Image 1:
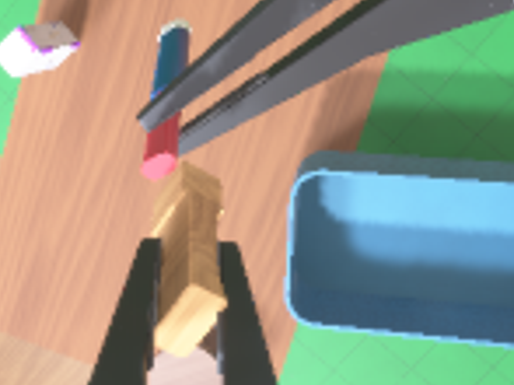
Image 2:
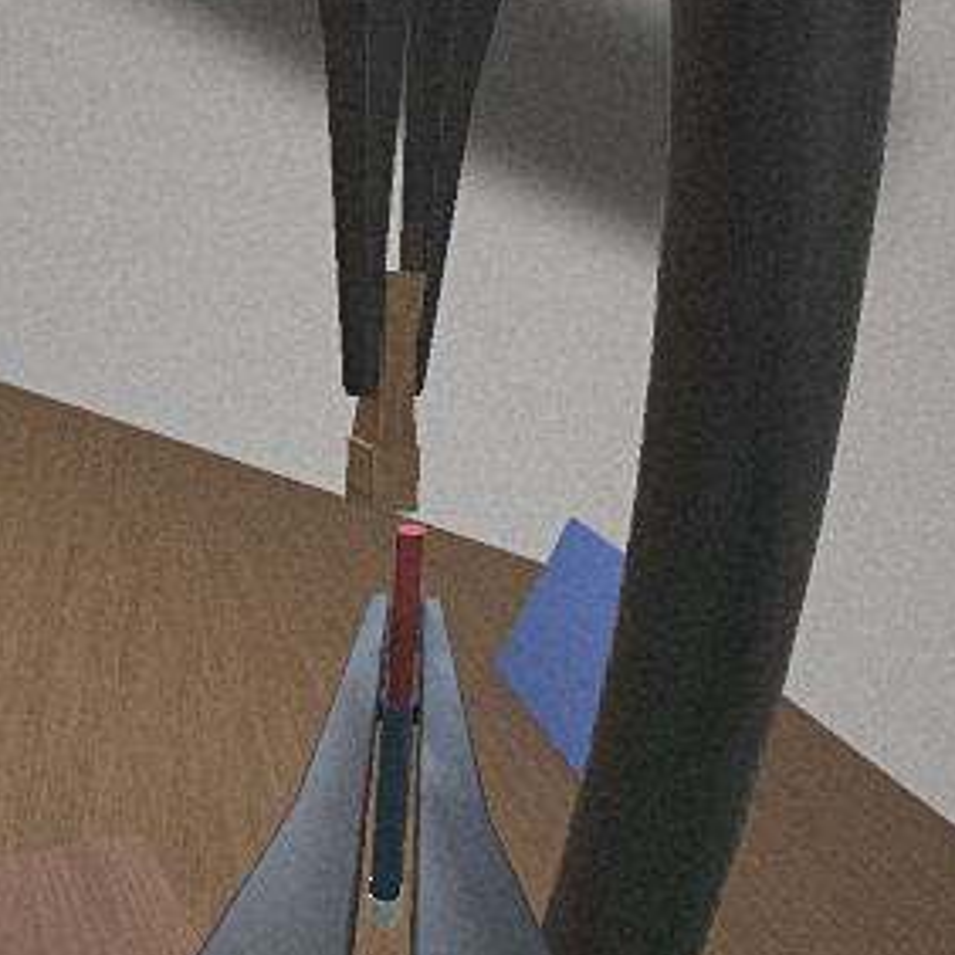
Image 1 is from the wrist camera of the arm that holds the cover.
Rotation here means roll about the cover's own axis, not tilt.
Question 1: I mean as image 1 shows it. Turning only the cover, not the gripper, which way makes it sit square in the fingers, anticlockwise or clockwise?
anticlockwise
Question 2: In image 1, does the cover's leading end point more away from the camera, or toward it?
away
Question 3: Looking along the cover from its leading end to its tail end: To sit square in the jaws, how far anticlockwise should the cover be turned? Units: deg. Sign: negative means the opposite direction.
-29.9
